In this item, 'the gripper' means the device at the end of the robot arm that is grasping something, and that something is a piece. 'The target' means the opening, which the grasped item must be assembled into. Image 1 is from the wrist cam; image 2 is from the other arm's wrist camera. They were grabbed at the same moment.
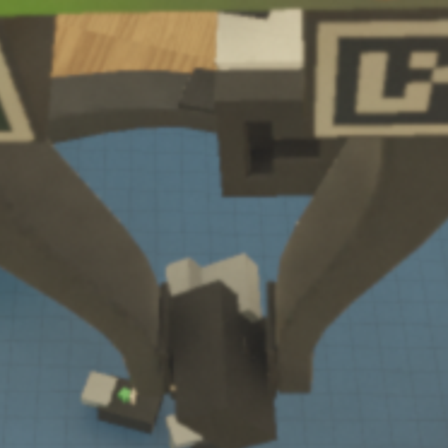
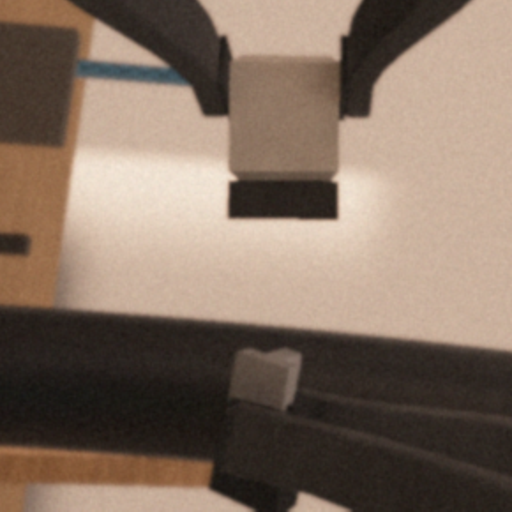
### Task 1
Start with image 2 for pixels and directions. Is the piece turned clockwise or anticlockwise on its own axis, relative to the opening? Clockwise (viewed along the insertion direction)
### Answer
anticlockwise

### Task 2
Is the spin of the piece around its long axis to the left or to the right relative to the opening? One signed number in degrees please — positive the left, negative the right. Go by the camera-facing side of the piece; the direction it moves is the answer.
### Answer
+27

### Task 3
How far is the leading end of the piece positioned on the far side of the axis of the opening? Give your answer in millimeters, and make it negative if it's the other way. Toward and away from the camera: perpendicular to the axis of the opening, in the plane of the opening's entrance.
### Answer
-10.4

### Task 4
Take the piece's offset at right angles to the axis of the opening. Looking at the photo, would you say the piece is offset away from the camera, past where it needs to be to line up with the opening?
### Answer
No

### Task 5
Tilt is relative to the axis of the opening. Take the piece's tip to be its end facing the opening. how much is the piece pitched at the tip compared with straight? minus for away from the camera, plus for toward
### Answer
+5°

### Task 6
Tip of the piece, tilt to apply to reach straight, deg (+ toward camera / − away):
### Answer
-5°

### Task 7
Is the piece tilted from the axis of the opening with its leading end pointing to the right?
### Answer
yes

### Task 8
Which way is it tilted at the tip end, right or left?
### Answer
right
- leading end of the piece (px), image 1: [218, 269]
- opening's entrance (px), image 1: [283, 150]
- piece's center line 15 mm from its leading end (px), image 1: [223, 354]
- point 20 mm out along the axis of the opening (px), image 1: [284, 237]
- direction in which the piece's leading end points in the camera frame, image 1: [-0.07, -0.89, 0.44]
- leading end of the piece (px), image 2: [278, 355]
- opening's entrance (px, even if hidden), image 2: [285, 218]
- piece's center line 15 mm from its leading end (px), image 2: [264, 432]
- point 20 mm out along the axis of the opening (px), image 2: [284, 314]
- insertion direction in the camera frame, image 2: [0.01, -0.99, 0.13]
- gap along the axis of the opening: 26.2 mm
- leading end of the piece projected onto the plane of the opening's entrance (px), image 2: [280, 219]
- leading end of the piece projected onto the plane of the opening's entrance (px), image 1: [222, 153]
